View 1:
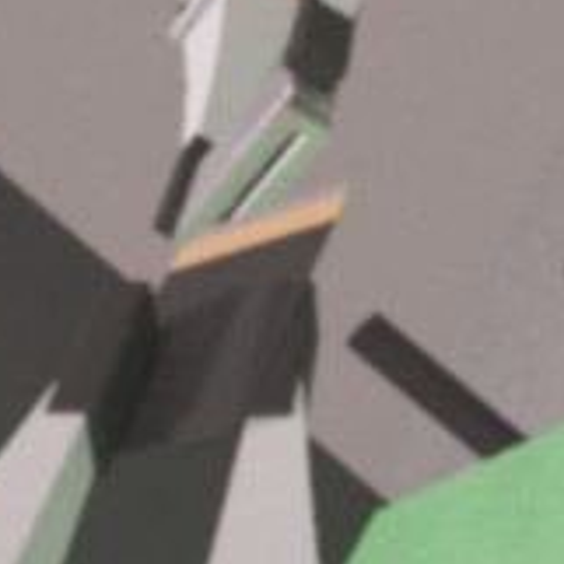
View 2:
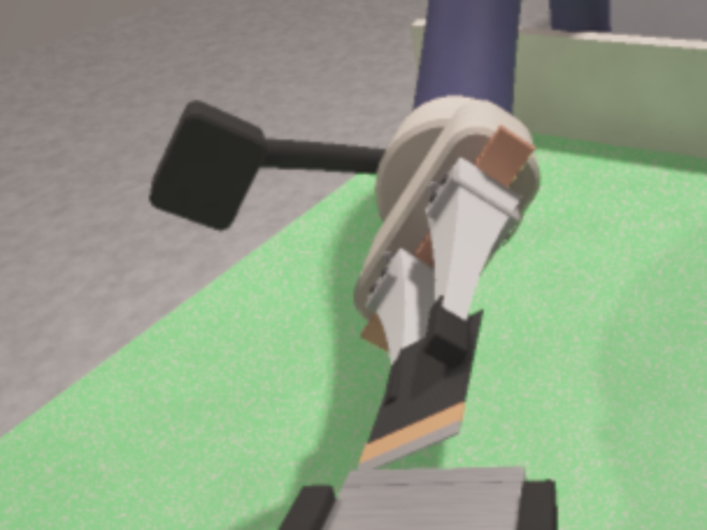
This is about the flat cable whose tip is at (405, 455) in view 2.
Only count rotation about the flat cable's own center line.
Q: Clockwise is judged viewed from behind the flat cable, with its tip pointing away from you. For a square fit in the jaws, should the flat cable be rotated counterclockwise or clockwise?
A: clockwise
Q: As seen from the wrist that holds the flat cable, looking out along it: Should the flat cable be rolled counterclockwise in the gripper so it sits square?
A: no
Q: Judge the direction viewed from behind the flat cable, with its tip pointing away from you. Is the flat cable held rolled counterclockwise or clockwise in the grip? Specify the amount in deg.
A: 24.4 deg counterclockwise
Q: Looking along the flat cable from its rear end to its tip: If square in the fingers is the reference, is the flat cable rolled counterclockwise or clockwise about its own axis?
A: counterclockwise
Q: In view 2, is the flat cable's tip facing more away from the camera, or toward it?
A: toward
